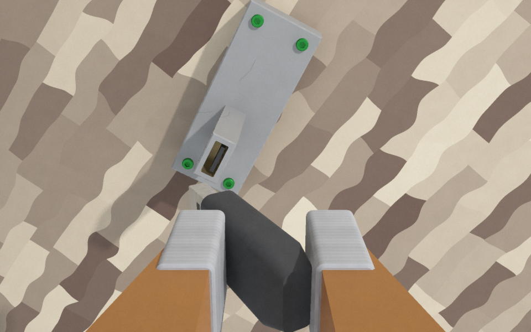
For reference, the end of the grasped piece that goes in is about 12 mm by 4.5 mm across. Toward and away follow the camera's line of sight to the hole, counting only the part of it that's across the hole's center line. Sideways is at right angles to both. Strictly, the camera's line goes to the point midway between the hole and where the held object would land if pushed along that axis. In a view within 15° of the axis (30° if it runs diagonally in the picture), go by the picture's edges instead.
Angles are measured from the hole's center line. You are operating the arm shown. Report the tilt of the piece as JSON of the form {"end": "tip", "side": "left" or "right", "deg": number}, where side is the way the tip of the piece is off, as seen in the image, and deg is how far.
{"end": "tip", "side": "left", "deg": 30}
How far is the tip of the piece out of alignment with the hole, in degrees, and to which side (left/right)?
30 degrees, left
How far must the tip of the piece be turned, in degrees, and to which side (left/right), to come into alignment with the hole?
30 degrees, right
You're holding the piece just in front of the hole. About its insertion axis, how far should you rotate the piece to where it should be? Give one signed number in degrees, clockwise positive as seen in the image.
+27°
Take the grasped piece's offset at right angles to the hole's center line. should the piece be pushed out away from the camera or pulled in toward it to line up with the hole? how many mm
pushed out away from the camera, 5.7 mm
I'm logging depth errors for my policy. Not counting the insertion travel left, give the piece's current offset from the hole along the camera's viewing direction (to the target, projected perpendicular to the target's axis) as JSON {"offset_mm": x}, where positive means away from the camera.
{"offset_mm": -5.7}
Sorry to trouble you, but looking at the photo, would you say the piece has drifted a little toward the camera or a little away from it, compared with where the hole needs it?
toward
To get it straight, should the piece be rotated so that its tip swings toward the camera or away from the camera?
Toward the camera
